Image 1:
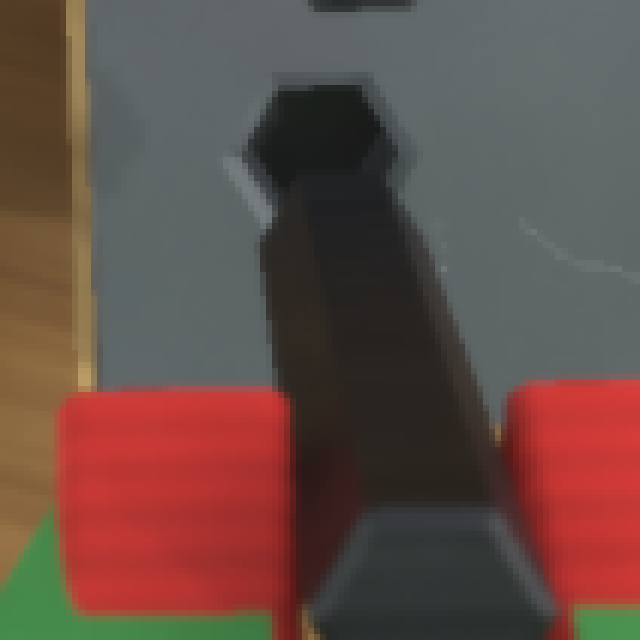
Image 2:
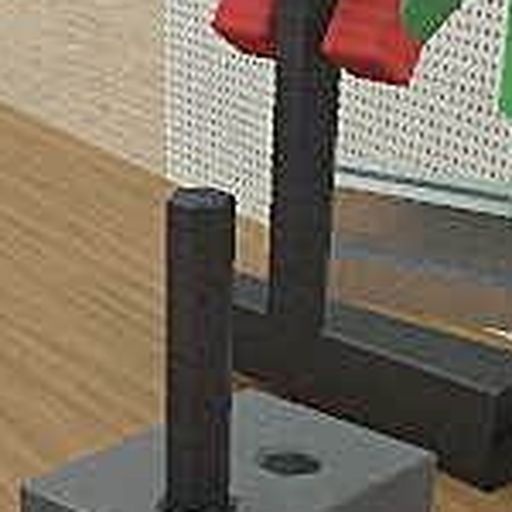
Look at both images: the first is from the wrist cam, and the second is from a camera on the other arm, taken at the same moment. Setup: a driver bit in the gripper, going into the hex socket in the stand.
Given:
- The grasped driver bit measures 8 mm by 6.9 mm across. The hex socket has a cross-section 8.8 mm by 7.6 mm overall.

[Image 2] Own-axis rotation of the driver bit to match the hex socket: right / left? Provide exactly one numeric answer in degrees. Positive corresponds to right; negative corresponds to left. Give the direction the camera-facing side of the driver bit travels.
0

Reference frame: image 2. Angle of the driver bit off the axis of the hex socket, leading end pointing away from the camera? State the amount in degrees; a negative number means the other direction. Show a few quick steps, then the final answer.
If it were straight, the driver bit would be seen about 70° from end-on
It's seen about 70° from end-on
Its back end leans 70 - 70 = 0°
So: 0
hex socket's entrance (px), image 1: (320, 158)
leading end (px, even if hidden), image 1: (340, 241)
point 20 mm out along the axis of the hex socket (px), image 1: (343, 252)
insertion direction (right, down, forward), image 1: [0.02, -0.08, 1.00]
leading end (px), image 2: (296, 326)
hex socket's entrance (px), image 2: (290, 459)
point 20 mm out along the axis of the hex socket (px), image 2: (297, 309)
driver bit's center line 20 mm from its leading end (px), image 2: (304, 161)
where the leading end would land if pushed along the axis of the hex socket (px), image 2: (290, 459)
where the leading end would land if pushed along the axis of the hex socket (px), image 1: (320, 158)

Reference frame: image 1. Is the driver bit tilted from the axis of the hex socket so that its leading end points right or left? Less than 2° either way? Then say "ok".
ok
